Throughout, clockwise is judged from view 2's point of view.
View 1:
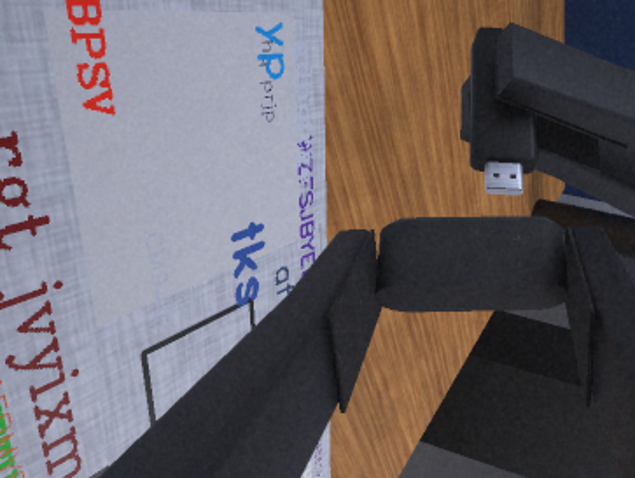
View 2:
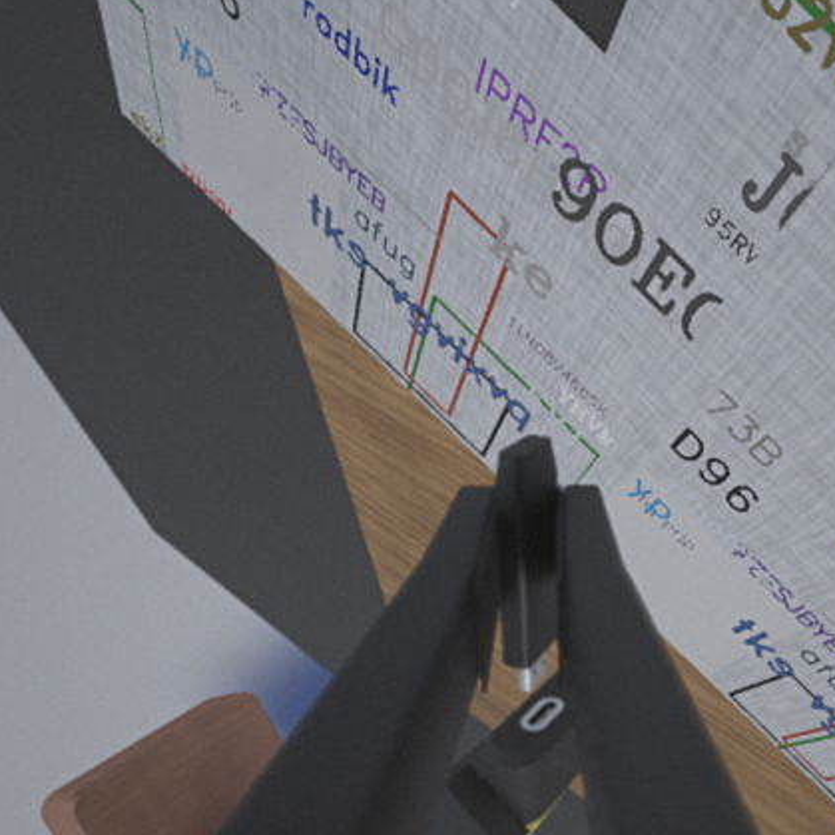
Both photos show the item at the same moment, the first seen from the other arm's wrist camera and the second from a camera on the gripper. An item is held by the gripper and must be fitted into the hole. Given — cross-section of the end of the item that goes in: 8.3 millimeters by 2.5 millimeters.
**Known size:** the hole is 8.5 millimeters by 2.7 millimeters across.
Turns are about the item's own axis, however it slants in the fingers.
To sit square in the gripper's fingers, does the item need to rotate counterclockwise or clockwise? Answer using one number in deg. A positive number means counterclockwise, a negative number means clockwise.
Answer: 24
